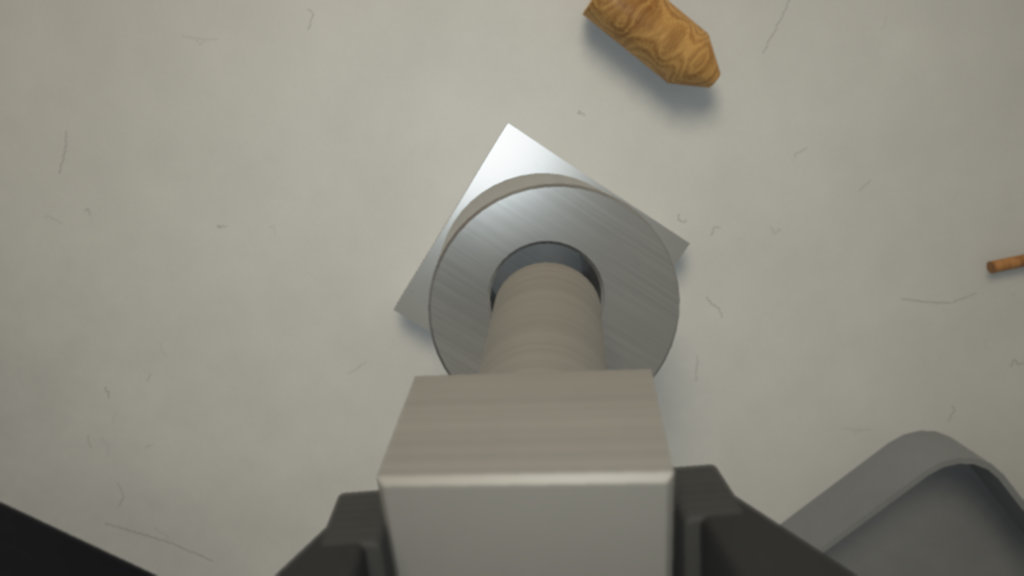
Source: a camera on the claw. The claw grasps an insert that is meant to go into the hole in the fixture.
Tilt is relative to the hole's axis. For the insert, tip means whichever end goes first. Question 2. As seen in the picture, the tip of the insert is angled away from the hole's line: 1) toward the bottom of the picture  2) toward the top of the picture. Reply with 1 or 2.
2
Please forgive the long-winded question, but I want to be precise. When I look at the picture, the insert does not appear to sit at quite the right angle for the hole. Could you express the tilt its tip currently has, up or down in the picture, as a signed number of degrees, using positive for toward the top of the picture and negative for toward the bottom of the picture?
+10.4°
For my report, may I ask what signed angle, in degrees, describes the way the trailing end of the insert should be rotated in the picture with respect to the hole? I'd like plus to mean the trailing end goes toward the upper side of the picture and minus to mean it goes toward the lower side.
+10.4°
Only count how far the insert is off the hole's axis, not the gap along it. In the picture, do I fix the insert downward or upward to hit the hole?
Fix it downward in the picture.
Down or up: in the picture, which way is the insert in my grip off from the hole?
up
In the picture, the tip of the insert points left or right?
right
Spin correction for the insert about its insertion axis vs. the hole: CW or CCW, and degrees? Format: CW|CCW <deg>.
CW 36.9
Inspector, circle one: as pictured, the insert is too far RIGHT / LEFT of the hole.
Left
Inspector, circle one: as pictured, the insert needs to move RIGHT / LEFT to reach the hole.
Right
